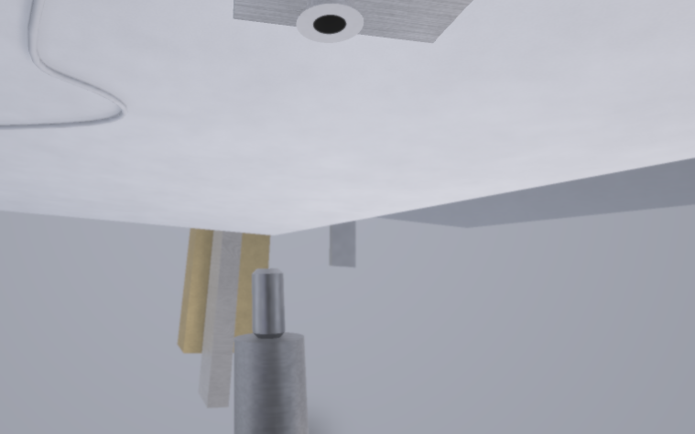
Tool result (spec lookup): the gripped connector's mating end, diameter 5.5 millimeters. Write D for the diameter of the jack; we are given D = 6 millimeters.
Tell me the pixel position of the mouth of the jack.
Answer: [329, 24]
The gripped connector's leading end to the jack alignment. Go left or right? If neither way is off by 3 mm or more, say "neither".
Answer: right
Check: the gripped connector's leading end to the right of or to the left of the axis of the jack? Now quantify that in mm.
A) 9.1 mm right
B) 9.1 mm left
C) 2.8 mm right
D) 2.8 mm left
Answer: B
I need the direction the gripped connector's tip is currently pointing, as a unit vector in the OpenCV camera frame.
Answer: [-0.03, -0.96, 0.27]
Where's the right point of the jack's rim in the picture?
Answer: [346, 24]
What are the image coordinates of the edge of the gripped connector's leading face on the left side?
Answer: [256, 269]
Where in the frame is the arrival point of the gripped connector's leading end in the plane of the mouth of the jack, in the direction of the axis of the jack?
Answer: [280, 49]
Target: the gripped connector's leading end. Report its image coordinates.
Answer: [267, 268]
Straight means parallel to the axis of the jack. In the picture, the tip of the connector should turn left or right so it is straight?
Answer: right
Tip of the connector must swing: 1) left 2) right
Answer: 2
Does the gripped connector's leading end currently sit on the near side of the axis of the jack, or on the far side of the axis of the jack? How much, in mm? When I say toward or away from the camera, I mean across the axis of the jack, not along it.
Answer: far side, 9.0 mm
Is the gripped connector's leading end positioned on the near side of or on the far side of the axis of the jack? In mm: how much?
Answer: far side, 9.0 mm
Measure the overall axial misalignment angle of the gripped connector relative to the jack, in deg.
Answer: 5 degrees
